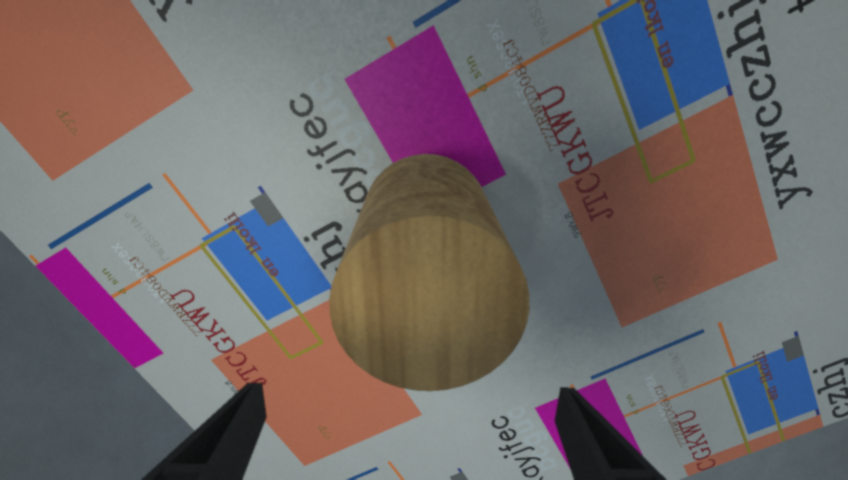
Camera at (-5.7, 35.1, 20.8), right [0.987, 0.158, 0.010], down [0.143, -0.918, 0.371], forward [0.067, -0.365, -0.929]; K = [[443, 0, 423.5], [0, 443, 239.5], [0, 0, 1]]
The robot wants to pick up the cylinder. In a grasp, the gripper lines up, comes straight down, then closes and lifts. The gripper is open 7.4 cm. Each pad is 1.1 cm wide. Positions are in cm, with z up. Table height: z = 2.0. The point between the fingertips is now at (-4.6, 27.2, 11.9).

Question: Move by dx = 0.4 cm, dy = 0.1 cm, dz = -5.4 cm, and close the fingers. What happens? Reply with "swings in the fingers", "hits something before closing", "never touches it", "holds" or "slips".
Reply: holds

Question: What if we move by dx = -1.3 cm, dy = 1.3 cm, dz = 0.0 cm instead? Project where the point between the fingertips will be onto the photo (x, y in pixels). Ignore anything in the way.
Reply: (366, 355)

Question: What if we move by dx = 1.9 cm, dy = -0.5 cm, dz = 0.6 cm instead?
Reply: (482, 444)

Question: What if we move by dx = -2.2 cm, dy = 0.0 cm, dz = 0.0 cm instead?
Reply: (324, 391)

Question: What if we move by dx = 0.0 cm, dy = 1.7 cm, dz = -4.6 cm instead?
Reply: (421, 263)

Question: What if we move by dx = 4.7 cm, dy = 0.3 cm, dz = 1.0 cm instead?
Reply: (609, 446)

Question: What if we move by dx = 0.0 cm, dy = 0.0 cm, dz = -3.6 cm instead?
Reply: (413, 323)

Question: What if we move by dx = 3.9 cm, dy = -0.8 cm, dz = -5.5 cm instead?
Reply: (510, 327)
